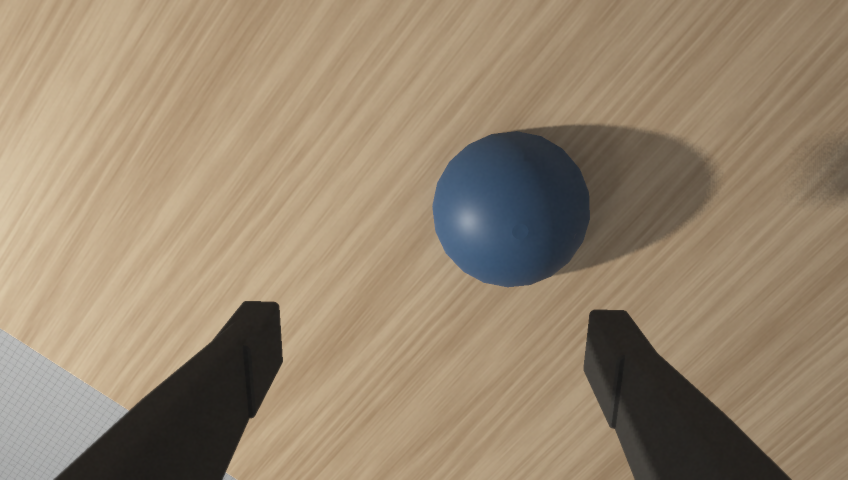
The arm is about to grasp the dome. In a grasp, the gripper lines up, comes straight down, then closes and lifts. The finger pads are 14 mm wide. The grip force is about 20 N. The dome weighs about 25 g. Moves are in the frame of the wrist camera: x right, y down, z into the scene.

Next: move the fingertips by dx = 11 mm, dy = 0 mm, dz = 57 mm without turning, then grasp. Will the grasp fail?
Yes
